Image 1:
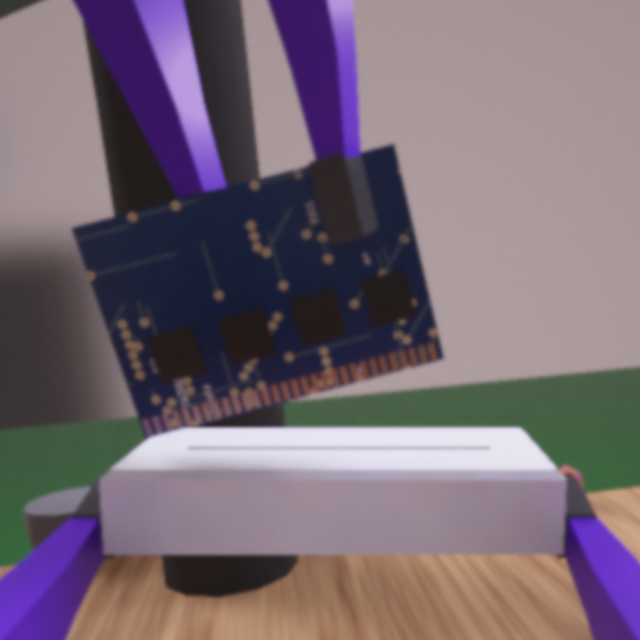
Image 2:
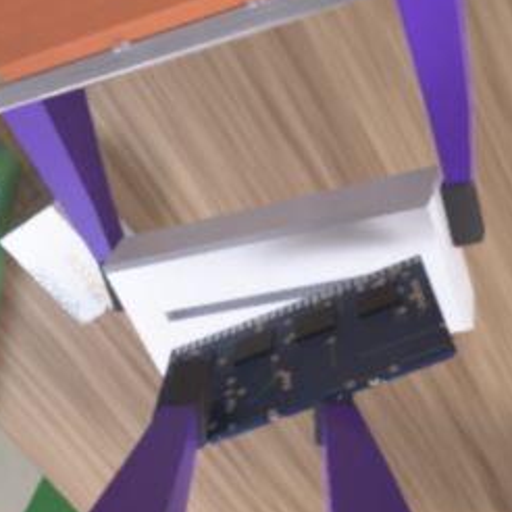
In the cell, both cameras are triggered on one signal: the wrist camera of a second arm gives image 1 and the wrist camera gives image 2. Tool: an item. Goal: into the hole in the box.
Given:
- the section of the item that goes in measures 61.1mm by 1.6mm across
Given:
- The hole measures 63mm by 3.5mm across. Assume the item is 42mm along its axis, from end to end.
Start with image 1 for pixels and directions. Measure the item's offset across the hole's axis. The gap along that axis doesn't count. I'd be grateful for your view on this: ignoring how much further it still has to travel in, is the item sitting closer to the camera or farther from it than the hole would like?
closer
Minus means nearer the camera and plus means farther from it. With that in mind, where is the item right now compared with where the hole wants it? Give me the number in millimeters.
-3.3 mm
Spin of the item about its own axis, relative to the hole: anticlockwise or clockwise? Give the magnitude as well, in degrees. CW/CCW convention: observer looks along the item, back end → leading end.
Anticlockwise, 4°
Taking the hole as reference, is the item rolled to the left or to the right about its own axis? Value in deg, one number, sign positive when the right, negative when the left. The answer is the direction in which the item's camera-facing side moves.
4
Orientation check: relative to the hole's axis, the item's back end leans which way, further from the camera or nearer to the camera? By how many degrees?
Nearer, 5°
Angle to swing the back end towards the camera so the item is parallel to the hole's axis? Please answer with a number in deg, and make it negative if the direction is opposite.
-5
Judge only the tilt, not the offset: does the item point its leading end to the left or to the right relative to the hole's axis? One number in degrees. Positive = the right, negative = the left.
15
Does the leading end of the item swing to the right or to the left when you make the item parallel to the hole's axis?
Left
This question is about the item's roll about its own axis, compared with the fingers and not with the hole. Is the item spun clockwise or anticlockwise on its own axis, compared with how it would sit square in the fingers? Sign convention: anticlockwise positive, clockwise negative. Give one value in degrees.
22
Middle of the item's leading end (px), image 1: [295, 398]
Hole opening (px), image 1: [338, 448]
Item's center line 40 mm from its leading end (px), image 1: [237, 196]
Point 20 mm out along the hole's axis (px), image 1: [338, 351]
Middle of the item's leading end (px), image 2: [293, 305]
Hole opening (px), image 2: [276, 296]
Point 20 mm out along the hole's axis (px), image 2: [257, 348]
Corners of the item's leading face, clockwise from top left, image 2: [175, 347], [415, 254], [418, 261], [178, 352]
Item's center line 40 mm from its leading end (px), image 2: [293, 405]
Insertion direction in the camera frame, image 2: [0.20, -0.55, 0.81]
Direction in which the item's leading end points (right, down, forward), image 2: [0.01, -0.40, 0.91]
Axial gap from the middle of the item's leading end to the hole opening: 11.2 mm
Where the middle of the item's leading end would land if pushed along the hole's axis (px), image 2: [302, 277]
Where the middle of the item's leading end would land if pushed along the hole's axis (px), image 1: [296, 453]
